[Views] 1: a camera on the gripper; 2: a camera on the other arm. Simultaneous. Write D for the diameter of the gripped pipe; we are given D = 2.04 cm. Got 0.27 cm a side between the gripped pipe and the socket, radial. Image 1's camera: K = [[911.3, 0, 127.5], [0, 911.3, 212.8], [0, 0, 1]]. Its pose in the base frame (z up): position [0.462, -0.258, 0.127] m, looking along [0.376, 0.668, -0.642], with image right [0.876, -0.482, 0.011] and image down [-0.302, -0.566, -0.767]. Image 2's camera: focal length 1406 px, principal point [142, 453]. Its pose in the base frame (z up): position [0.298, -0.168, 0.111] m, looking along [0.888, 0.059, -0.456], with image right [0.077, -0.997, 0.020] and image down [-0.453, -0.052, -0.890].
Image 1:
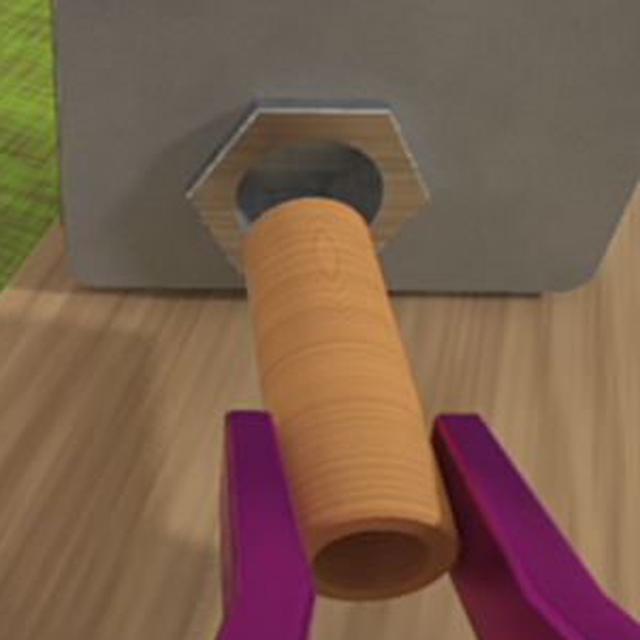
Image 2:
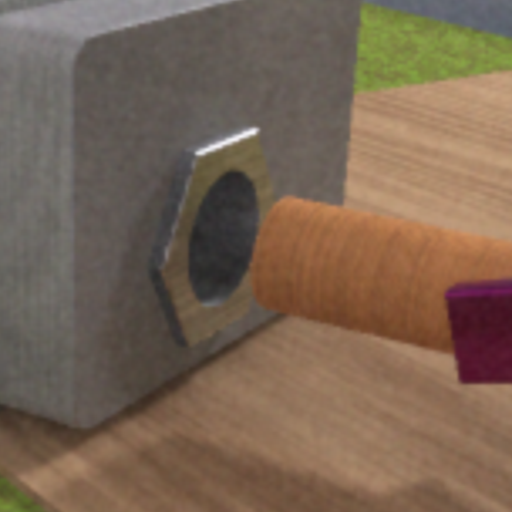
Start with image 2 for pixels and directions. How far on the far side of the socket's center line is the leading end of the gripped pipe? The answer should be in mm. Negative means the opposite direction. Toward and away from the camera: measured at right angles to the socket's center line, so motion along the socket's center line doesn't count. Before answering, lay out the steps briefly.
Image 2: tip at [279, 253], socket at [224, 239]
Image 1: tip at [305, 247], socket at [308, 199]
Let g be the gap along the axis, d the offset away from image 2's camera, and s the offset downward in image 2
s ≈ 0.4 mm
In image 2 it looks 10.2 mm out along the axis: 0.88 g + 0.47 d = 10.2
In image 1 it looks -2.2 mm across the axis (right is positive): 0.78 d - 0.62 s = -2.2
Solving: g = 12.9 mm, d = -2.5 mm
Answer: -2.5

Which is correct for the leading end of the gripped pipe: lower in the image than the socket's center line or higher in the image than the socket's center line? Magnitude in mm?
Lower, 0.4 mm
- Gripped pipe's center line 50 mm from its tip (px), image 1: [363, 525]
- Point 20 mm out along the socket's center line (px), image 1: [327, 280]
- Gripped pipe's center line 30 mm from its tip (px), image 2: [434, 288]
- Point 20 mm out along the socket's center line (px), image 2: [320, 260]
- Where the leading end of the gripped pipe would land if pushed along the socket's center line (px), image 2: [217, 239]
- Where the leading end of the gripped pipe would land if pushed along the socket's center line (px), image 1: [294, 197]
